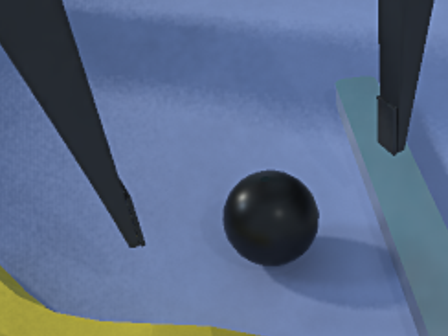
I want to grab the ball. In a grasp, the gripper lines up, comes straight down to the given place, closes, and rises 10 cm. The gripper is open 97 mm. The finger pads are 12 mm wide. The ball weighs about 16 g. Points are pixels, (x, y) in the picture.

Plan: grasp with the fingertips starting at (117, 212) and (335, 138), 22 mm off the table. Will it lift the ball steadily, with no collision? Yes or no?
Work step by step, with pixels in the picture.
Way in: clear.
Between the pads: nothing. They close 8 mm to the side of it.
Answer: No
